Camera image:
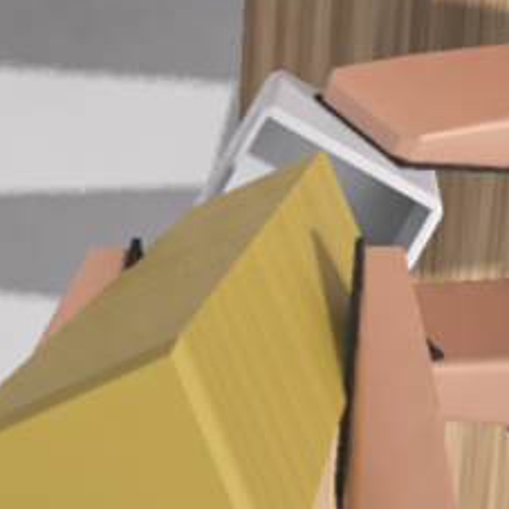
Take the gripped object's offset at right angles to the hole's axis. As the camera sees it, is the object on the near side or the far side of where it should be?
the near side
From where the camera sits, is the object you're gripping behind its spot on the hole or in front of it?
In front
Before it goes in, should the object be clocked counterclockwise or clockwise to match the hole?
counterclockwise
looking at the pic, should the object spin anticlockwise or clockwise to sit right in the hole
anticlockwise
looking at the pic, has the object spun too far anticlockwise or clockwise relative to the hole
clockwise
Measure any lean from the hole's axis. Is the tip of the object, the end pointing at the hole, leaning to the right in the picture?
Yes
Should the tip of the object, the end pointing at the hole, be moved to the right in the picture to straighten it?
No
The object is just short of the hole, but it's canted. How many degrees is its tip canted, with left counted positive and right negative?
-5°
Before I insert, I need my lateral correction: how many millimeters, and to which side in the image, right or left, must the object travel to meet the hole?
2 mm, right
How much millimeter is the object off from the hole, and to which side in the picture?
2 mm to the left
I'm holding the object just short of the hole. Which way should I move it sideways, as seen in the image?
Right.
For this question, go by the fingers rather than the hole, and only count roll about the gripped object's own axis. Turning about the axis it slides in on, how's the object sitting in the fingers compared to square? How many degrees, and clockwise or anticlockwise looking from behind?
24 degrees anticlockwise
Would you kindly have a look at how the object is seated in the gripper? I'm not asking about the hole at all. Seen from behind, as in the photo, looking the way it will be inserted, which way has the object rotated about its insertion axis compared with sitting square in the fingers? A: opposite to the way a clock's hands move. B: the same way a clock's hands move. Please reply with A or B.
A
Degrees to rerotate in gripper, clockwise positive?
+24°
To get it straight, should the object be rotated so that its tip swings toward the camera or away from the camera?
Toward the camera
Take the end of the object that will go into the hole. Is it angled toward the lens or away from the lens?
Away from the lens
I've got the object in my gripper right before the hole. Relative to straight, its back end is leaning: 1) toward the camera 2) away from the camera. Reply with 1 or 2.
1
